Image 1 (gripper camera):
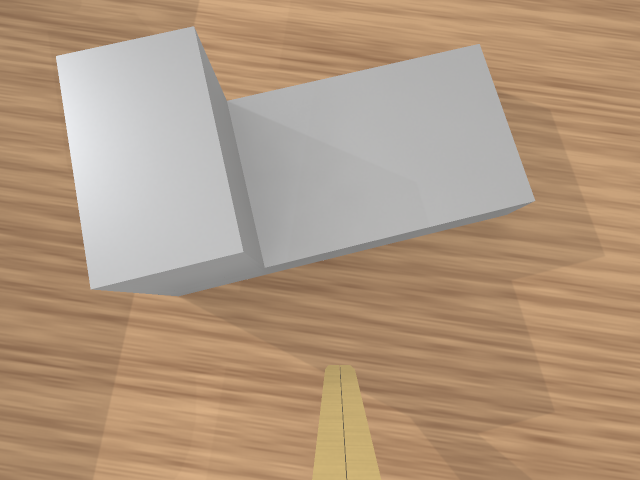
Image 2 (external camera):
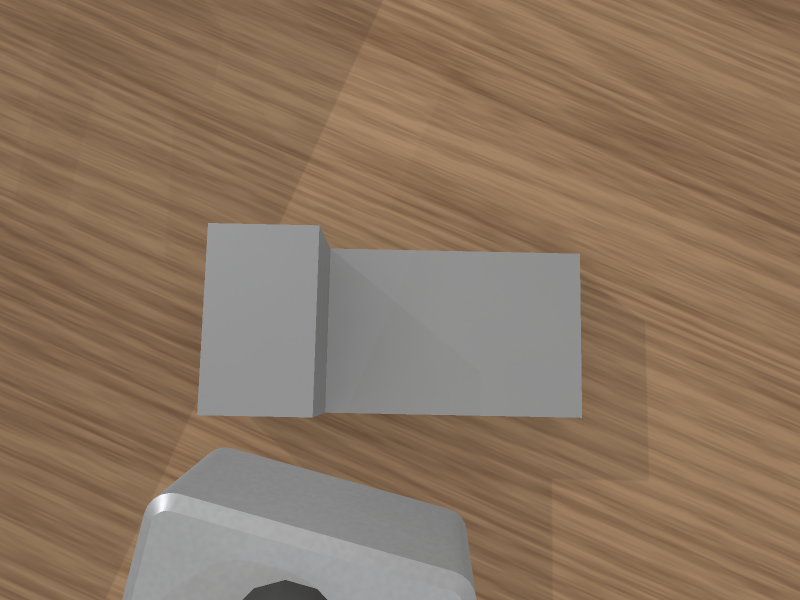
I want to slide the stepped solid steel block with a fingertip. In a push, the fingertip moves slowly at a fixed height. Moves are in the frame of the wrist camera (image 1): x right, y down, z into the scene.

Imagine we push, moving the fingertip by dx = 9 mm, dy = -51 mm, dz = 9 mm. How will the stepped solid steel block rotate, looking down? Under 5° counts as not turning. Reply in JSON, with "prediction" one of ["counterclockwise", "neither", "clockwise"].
{"prediction": "counterclockwise"}

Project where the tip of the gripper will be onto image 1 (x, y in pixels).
(367, 186)
